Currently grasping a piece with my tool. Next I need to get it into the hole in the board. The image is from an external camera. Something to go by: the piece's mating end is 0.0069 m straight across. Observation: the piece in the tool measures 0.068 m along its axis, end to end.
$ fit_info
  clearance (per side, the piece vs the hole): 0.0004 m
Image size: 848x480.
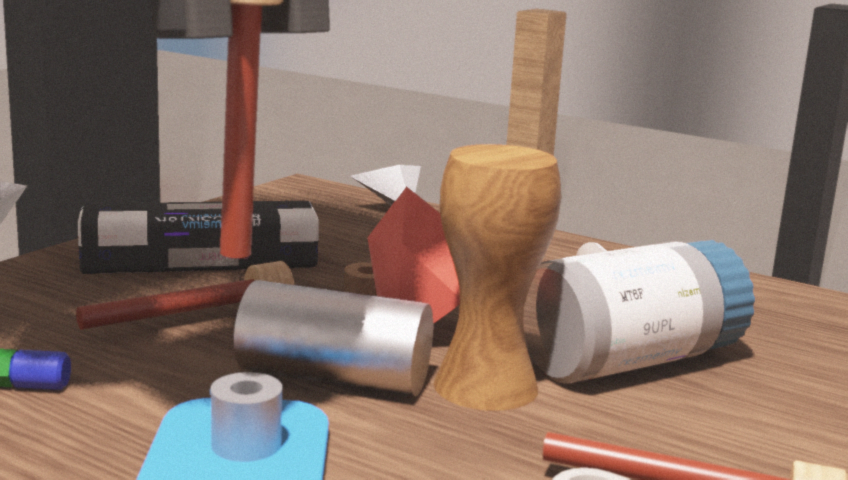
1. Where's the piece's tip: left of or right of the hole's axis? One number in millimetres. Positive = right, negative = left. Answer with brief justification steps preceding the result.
Lower end at (235, 252), hole at (246, 387)
Gap along the axis ≈ 34.5 mm
Pushed straight in, it lands at (235, 390)
Its miss has a component of 11.2 px left
Scale that way ≈ 4.25 px/mm
Offset = 11.2 / 4.25 = 2.6 mm
Final answer: -2.6

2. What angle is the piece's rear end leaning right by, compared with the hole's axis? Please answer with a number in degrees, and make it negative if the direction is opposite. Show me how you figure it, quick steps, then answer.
Lower end at (235, 252)
50 mm back along its center line: (244, 32)
If it were straight, that would be at (235, 32)
The difference has a component of 8.6 px right
At about 4.73 px/mm, that's 8.6 / 4.73 = 1.8 mm
Its rear end leans asin(1.8 / 50) = 2° that way, so its lower end points left
Final answer: 2

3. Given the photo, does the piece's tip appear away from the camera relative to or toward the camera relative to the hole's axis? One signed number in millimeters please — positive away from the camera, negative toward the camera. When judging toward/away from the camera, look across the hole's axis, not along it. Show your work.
Lower end at (235, 252), hole at (246, 387)
Gap along the axis ≈ 34.5 mm
Pushed straight in, it lands at (235, 390)
Its miss has a component of 2.4 px toward the camera
Scale that way ≈ 1.84 px/mm
Offset = 2.4 / 1.84 = 1.3 mm
Final answer: -1.3

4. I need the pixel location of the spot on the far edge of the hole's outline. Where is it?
(246, 380)
